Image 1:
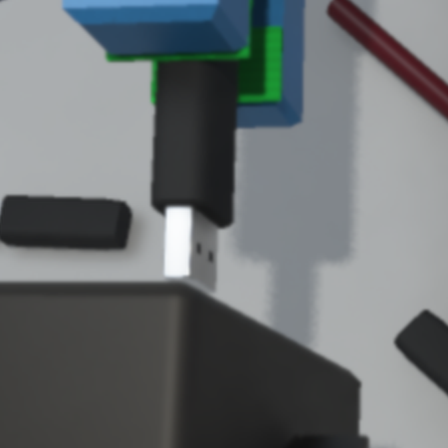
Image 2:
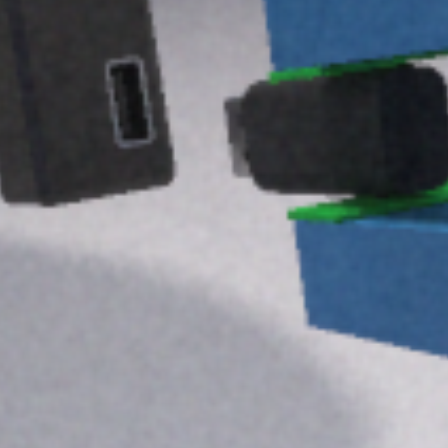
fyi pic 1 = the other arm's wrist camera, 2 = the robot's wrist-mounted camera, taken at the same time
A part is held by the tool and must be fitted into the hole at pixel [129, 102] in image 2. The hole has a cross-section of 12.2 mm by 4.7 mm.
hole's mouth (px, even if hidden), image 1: [240, 361]
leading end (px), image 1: [190, 285]
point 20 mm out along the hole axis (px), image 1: [246, 238]
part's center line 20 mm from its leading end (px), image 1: [194, 172]
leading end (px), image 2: [241, 136]
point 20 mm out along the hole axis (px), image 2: [174, 94]
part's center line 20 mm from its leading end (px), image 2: [302, 134]
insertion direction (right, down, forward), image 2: [-0.24, -0.03, 0.97]
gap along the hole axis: 14 mm
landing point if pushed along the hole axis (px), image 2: [207, 139]
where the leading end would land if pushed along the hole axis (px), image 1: [186, 367]

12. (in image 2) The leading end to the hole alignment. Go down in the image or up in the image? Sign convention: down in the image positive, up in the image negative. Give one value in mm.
-7

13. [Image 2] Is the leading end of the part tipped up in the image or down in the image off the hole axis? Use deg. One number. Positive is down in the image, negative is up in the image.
-1.1

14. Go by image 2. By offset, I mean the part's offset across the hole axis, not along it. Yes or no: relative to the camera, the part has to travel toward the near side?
Yes

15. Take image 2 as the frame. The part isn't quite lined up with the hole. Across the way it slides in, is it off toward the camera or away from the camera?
away

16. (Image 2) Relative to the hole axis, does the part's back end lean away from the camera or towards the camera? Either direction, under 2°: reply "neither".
neither

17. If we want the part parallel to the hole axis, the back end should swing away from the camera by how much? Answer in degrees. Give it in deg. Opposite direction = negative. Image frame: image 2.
-1.4

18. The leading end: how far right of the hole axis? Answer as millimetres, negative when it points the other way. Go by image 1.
-8

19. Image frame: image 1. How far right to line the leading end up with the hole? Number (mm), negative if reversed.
8
